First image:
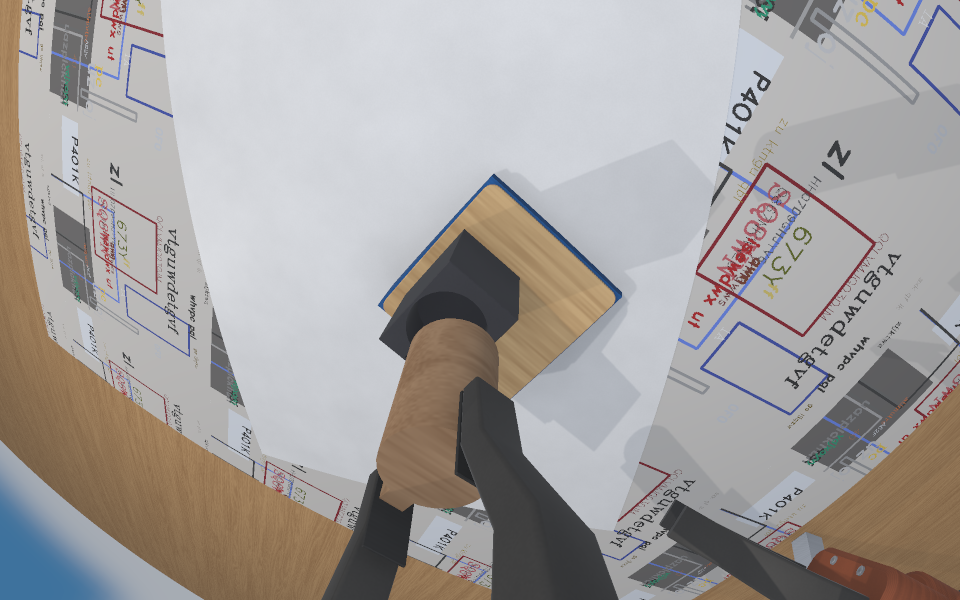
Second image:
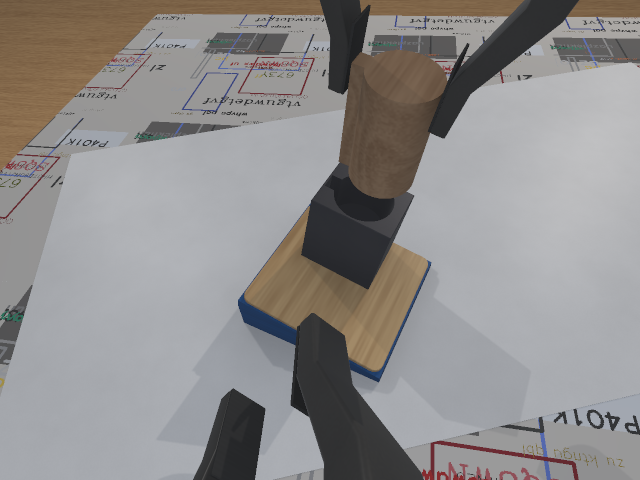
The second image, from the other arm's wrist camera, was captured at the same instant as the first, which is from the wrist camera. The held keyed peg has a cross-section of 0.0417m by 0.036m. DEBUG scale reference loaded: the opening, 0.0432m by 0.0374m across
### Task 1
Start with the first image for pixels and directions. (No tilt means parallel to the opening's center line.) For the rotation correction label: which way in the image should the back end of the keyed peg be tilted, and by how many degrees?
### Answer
Left, 3°

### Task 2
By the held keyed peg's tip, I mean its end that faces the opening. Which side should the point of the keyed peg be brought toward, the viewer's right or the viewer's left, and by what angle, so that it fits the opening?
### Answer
The viewer's right, 3°

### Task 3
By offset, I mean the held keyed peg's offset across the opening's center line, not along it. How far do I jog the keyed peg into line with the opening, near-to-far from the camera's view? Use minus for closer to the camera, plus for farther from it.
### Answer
+3.1 mm

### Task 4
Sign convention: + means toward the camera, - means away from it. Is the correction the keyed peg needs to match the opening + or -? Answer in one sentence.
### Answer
The correction is -.

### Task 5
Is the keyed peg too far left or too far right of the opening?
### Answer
right

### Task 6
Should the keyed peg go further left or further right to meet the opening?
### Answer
left

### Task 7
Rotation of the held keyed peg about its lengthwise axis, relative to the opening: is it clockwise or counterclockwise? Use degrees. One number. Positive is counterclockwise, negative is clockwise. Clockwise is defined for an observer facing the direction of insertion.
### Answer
0

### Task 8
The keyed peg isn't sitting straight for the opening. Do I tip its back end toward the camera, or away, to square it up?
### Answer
Toward

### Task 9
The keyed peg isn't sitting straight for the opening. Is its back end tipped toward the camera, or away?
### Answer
Away
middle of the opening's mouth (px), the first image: [446, 330]
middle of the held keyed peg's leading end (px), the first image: [453, 357]
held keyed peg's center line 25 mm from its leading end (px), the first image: [447, 396]
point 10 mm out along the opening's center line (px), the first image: [443, 339]
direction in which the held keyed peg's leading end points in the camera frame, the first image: [0.05, -0.45, 0.89]
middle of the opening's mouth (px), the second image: [364, 197]
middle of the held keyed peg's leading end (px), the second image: [381, 172]
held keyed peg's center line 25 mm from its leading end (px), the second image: [389, 139]
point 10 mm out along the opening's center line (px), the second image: [368, 186]
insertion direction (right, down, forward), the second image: [-0.14, 0.59, 0.80]
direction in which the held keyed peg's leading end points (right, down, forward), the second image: [-0.06, 0.55, 0.84]
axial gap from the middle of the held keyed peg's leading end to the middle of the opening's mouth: 28.1 mm
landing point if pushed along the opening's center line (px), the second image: [369, 206]
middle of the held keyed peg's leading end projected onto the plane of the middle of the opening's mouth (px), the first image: [461, 328]
